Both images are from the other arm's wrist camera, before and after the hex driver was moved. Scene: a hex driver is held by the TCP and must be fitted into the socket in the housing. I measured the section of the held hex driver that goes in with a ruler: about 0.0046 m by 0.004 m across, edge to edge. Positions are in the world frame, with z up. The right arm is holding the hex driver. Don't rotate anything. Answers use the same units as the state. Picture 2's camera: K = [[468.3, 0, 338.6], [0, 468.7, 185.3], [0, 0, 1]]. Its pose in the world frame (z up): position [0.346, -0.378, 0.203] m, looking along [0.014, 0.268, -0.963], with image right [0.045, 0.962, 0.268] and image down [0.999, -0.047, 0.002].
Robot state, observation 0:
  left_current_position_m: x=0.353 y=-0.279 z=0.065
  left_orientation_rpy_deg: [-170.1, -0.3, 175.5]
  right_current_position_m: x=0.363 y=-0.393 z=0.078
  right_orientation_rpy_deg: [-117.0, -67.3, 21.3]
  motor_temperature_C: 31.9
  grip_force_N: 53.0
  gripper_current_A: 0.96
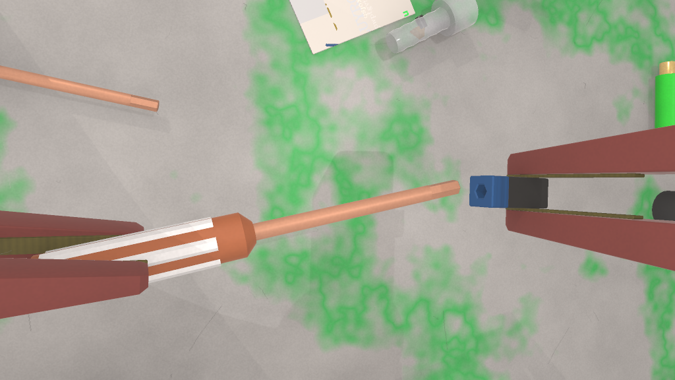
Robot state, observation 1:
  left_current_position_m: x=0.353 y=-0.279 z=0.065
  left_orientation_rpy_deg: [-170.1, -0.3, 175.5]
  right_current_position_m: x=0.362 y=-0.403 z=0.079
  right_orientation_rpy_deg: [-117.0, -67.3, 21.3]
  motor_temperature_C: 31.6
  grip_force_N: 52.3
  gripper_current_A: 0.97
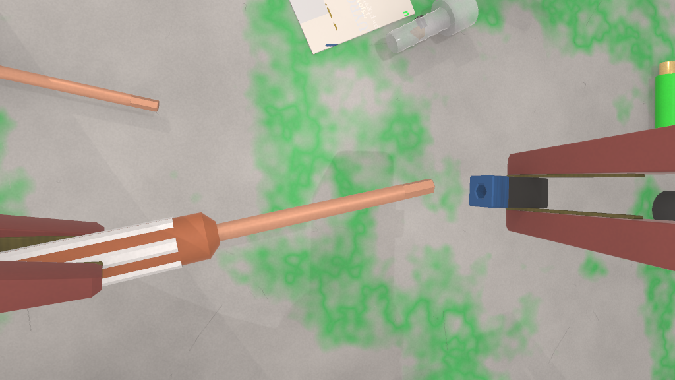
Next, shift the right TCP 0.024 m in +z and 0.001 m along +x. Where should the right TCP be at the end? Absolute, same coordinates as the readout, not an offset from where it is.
x=0.363 y=-0.403 z=0.103
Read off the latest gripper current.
0.97 A
